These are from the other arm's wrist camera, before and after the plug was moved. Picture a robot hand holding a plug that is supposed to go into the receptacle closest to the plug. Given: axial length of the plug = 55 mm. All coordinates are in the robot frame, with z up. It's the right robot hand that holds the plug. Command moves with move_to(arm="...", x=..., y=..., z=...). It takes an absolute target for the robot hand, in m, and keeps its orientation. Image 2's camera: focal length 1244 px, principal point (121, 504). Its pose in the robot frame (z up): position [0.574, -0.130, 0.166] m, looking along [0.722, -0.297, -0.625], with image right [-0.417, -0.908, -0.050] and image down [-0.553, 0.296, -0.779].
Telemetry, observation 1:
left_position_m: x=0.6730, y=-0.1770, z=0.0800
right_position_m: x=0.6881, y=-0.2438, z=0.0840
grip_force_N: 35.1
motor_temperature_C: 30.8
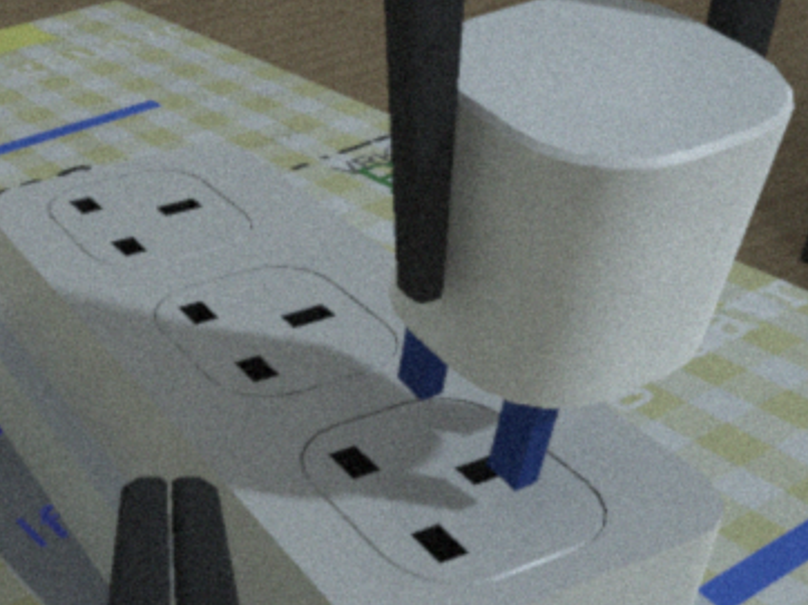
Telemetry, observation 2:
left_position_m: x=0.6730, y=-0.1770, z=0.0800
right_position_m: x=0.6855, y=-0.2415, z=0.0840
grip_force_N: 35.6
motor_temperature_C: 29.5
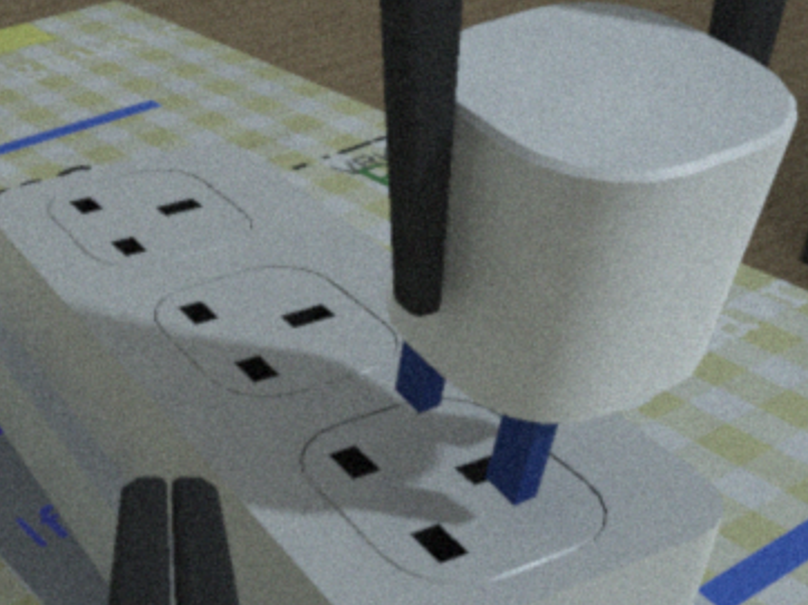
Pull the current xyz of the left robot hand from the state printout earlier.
x=0.6730, y=-0.1770, z=0.0800
